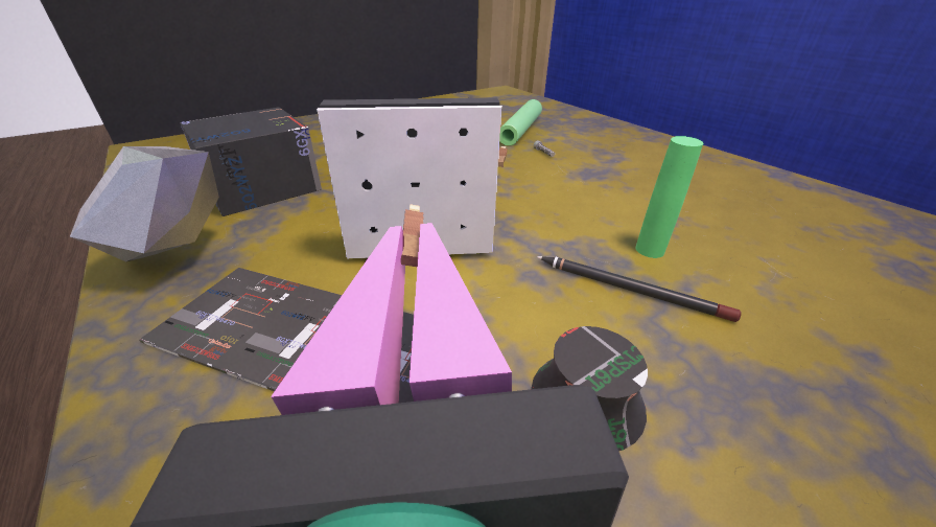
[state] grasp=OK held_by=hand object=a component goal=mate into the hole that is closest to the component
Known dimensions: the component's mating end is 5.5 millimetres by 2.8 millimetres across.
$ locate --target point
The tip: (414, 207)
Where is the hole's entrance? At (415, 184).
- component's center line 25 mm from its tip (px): (413, 230)
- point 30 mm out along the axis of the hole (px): (414, 208)
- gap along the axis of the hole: 28.8 mm
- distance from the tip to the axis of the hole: 0.1 mm
